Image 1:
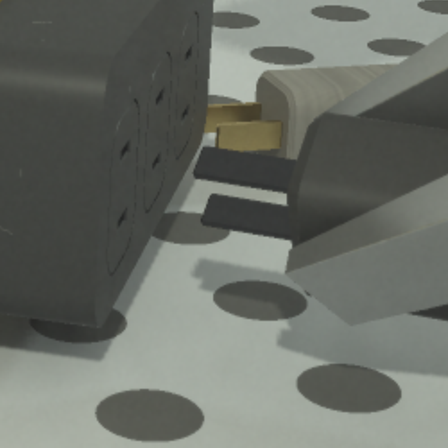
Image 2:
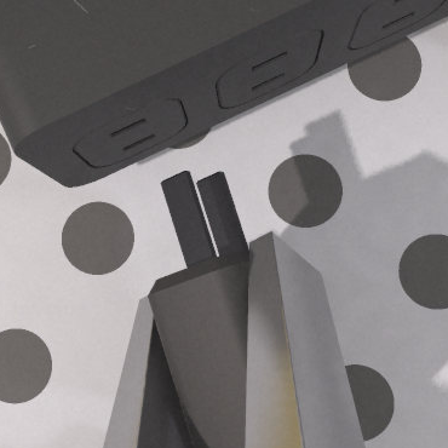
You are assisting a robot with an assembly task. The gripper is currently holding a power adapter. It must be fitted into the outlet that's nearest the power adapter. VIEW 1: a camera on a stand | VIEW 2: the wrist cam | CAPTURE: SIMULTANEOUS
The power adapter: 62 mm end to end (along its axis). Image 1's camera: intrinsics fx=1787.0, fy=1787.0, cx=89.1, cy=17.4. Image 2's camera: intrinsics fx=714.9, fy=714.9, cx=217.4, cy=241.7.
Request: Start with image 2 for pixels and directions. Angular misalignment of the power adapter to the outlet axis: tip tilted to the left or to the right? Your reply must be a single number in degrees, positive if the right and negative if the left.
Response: +7
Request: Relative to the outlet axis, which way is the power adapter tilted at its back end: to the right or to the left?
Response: left
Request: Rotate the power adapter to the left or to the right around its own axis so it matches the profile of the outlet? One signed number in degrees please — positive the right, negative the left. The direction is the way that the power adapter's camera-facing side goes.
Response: +30
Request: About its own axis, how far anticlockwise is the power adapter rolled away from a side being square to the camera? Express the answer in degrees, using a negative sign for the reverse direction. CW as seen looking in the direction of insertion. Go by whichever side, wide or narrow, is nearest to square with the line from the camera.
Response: +32
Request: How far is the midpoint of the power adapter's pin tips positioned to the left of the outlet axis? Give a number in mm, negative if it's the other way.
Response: -7.3
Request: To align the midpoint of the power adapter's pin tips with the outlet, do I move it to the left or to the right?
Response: left
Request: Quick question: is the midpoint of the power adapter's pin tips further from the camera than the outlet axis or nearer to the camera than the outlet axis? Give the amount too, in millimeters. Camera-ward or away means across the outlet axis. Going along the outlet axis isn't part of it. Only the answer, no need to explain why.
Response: further, 0.7 mm
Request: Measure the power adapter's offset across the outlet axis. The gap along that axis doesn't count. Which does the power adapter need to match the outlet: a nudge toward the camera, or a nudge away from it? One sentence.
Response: It needs a nudge toward the camera.
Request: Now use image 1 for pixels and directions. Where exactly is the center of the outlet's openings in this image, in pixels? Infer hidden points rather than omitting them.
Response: (123, 186)
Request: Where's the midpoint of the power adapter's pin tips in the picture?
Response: (201, 185)
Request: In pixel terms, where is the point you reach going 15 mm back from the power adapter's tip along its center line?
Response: (285, 199)
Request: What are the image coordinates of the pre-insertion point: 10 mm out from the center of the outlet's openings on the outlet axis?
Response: (180, 193)
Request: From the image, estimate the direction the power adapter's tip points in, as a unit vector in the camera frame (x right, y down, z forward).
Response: [-0.93, -0.13, 0.33]
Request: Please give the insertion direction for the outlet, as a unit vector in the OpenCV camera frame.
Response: [-0.97, -0.10, 0.21]
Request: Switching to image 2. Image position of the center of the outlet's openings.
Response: (133, 135)
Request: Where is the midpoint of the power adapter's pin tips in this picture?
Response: (192, 175)
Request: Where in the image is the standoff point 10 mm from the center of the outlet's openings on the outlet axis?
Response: (154, 180)
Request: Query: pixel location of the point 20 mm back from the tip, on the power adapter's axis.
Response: (222, 270)
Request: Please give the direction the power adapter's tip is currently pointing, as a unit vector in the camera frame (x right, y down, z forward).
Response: [-0.30, -0.95, 0.10]
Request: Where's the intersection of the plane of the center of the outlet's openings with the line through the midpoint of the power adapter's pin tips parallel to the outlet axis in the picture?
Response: (167, 121)
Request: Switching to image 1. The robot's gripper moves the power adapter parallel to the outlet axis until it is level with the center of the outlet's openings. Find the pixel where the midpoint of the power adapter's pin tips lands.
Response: (132, 177)
